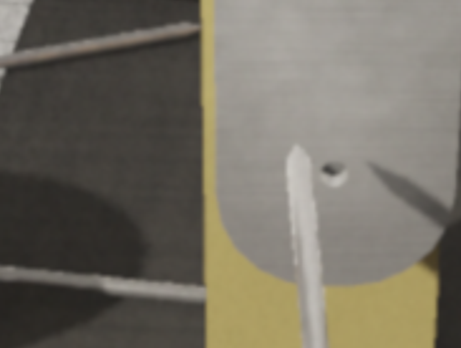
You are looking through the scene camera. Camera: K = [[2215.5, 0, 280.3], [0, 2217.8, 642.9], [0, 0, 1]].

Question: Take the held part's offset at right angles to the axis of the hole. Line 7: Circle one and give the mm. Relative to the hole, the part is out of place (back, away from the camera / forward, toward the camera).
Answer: Forward, toward the camera, 7.8 mm

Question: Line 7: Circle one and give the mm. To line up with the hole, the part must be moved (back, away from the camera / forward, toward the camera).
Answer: Back, away from the camera, 7.8 mm

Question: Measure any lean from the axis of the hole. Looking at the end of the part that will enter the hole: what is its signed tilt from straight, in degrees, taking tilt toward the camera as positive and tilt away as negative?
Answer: 2°

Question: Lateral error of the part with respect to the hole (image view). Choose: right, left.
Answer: Left

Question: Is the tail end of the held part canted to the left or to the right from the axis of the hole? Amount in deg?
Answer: Right, 1°

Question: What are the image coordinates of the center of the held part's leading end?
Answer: (296, 146)

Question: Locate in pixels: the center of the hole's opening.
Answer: (333, 173)

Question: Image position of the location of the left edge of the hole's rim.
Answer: (320, 174)

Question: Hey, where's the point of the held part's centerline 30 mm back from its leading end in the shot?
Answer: (310, 290)

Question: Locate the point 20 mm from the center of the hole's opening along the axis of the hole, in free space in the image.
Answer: (341, 259)

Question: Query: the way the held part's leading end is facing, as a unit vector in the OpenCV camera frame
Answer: [-0.04, -0.65, 0.76]

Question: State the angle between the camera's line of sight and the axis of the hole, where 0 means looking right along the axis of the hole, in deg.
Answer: 27°

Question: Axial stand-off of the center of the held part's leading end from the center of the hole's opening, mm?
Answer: 8.3 mm

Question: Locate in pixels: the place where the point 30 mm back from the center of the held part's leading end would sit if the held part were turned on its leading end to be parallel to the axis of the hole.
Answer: (304, 282)

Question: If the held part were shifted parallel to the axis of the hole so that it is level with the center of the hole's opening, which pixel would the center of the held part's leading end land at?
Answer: (295, 113)

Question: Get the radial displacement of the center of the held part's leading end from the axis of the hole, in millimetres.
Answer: 8.8 mm
